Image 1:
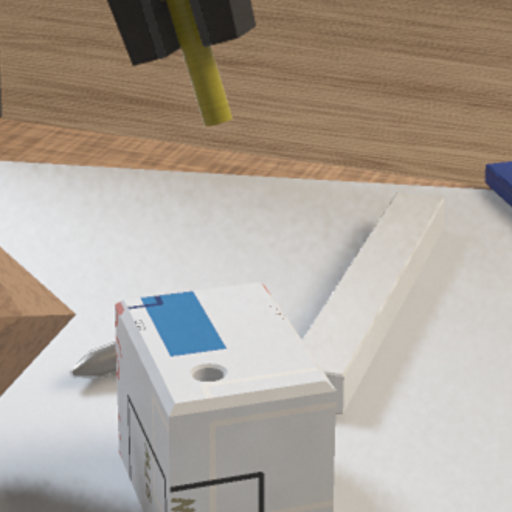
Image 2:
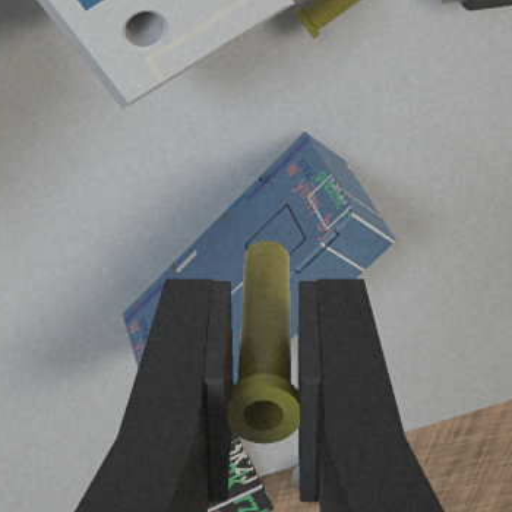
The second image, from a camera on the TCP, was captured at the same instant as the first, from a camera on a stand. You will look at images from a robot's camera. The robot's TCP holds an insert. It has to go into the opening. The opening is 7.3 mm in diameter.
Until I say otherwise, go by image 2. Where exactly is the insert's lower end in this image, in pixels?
(266, 259)

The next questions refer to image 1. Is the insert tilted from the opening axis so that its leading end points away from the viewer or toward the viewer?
toward

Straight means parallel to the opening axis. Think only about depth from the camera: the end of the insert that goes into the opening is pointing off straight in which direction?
Toward the camera

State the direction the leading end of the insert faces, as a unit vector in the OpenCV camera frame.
[0.27, 0.95, 0.19]

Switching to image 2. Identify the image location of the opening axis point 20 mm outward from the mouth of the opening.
(171, 88)

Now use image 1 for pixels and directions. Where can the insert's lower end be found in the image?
(218, 122)

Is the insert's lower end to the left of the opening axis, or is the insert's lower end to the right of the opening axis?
right

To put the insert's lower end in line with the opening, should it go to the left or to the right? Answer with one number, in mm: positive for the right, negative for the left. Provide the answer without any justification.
-2

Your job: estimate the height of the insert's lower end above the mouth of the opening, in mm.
62

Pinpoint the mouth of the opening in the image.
(208, 372)

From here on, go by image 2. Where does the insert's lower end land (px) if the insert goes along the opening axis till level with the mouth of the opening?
(162, 40)

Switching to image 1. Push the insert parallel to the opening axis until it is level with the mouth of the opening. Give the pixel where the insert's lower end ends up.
(219, 378)

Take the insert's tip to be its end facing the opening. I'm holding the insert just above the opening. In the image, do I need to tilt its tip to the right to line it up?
No

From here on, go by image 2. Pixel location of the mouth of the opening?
(145, 31)

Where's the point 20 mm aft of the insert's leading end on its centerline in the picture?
(264, 355)

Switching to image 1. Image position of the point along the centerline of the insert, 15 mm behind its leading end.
(198, 54)

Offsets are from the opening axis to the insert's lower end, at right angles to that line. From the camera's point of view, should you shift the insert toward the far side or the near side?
The far side

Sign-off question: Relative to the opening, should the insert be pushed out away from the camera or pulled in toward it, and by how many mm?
Out away from the camera, 3 mm

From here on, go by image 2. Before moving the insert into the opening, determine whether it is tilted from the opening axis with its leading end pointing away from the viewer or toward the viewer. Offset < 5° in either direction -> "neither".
away

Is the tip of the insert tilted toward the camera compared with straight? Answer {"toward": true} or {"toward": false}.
{"toward": false}
